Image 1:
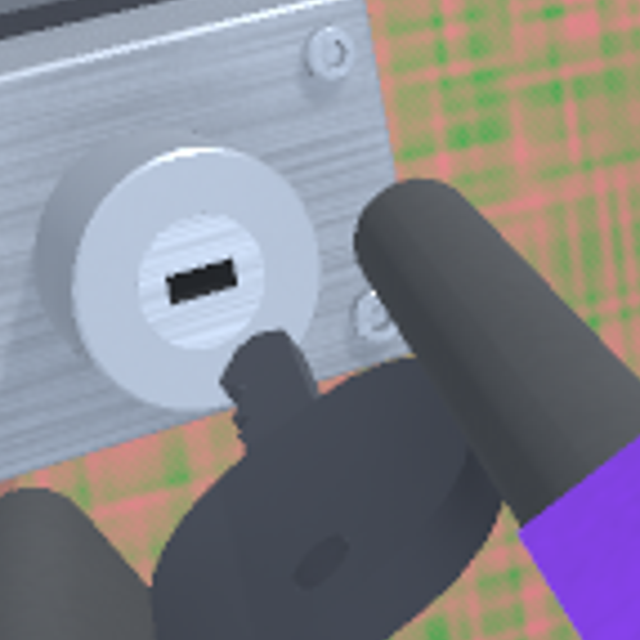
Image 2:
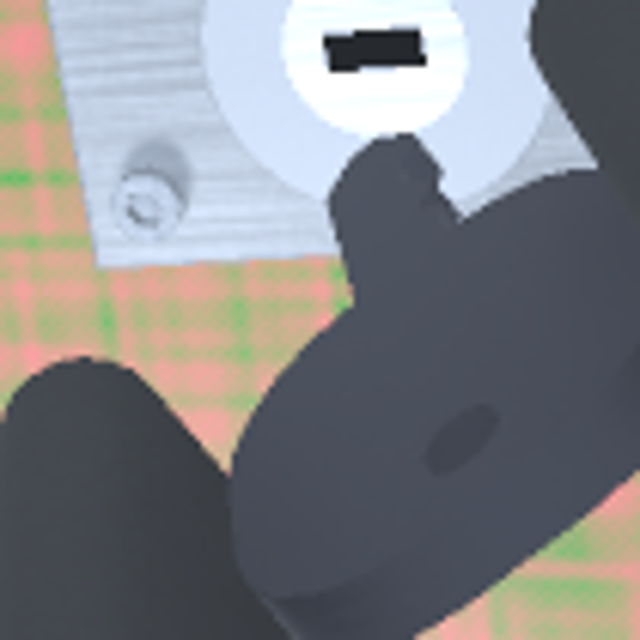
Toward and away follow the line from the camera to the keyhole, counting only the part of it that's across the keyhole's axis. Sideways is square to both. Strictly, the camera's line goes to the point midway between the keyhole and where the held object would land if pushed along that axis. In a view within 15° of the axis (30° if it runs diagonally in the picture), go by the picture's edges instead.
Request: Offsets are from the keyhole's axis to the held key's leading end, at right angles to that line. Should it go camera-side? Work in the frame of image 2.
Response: No.

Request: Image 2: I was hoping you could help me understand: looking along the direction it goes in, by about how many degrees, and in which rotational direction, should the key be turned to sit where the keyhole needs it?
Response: 29° clockwise

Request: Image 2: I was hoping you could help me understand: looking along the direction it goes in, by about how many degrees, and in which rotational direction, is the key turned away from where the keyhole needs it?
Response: 29° counterclockwise

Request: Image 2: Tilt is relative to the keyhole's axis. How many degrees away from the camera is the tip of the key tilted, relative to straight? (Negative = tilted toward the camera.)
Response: 10°

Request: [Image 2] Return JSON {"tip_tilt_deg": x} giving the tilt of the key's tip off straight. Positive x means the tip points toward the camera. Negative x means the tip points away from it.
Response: {"tip_tilt_deg": -10}

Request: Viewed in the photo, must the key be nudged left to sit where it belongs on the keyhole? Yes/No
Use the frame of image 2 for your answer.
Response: Yes

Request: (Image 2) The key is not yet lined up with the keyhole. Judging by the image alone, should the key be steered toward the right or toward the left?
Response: Toward the left

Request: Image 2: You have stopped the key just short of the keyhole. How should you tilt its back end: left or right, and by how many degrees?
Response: Left, 14°
